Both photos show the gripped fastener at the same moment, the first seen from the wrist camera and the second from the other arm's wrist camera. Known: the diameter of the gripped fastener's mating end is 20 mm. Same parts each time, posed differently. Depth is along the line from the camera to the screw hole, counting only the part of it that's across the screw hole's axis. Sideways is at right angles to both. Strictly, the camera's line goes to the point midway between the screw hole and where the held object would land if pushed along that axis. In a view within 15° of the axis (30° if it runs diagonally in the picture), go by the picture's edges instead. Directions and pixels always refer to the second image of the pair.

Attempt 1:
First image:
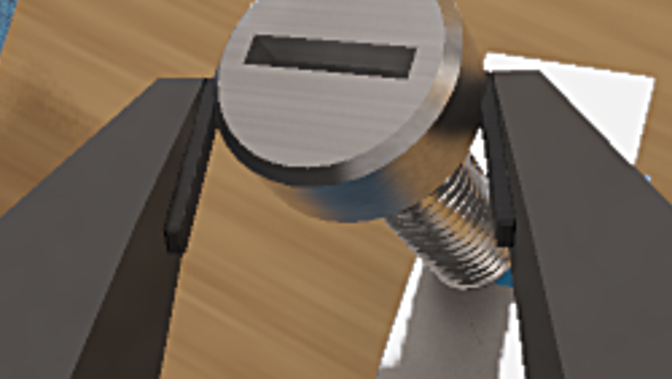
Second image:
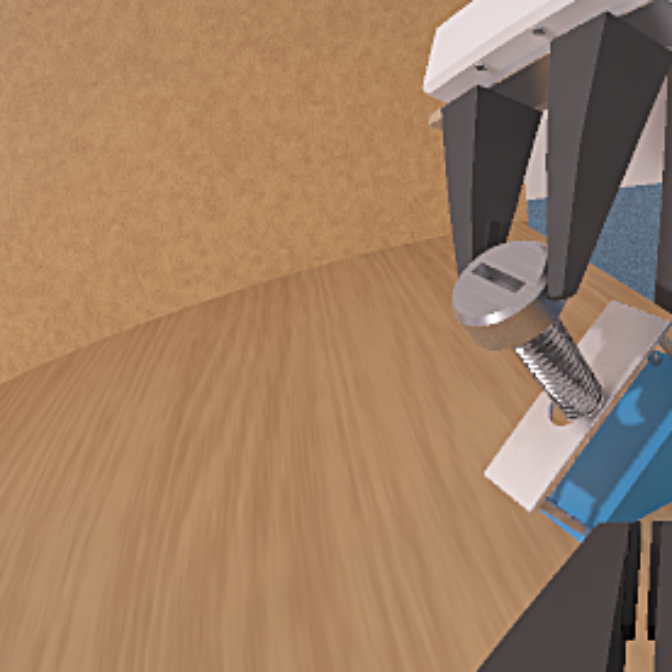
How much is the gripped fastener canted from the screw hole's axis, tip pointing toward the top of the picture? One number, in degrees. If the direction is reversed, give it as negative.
-9
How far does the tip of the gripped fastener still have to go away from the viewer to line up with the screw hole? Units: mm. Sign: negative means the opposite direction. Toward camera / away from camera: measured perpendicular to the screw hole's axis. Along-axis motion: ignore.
7
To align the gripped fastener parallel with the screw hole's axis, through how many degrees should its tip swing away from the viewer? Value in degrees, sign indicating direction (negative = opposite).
-6
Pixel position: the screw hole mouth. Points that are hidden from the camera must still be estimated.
(568, 404)

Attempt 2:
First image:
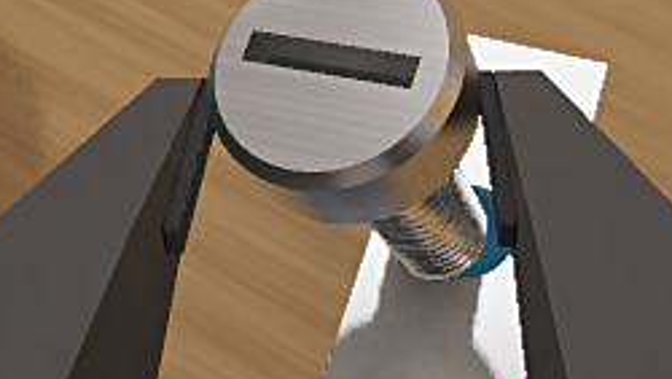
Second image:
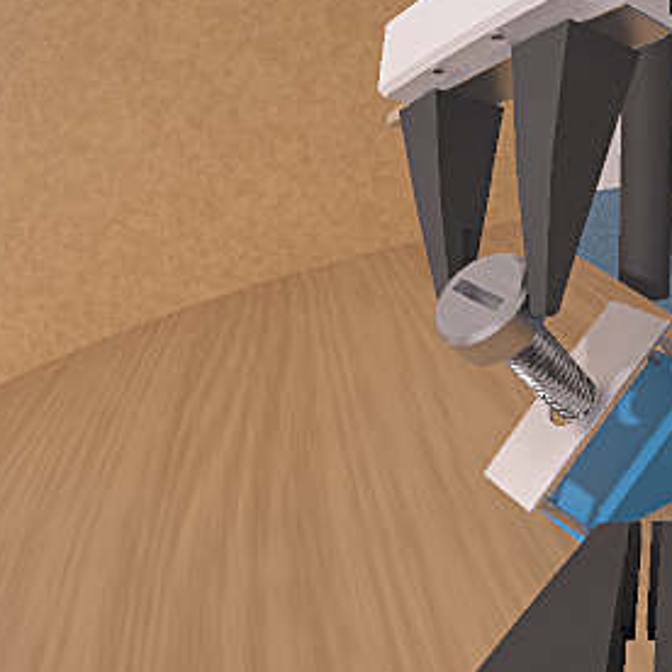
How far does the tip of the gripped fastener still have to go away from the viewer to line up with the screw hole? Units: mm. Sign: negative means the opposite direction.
4
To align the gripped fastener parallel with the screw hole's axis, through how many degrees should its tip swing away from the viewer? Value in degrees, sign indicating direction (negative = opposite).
-7
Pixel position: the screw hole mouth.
(568, 404)

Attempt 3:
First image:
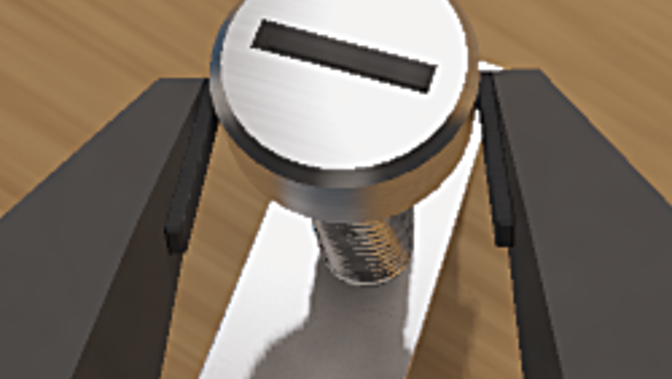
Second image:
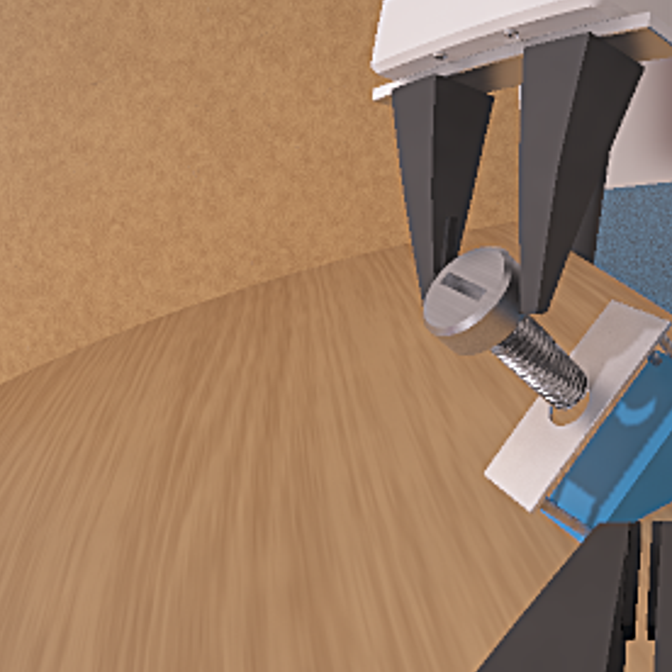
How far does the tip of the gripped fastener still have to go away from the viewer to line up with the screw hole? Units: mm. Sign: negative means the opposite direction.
-4
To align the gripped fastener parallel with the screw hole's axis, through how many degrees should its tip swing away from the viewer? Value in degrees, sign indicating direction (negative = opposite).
-5
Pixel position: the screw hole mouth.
(568, 404)
